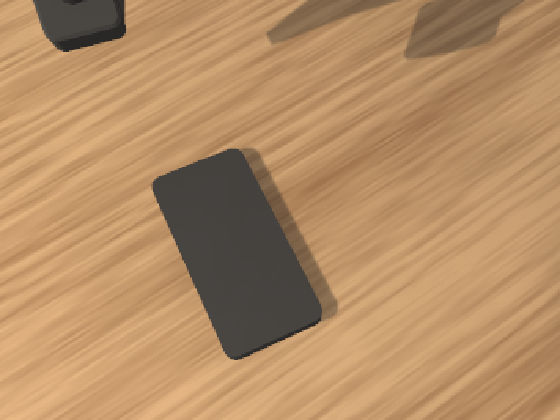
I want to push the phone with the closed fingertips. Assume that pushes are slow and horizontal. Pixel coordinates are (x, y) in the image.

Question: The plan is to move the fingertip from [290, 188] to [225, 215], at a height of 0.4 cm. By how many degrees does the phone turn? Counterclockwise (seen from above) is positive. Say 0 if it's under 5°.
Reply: 21
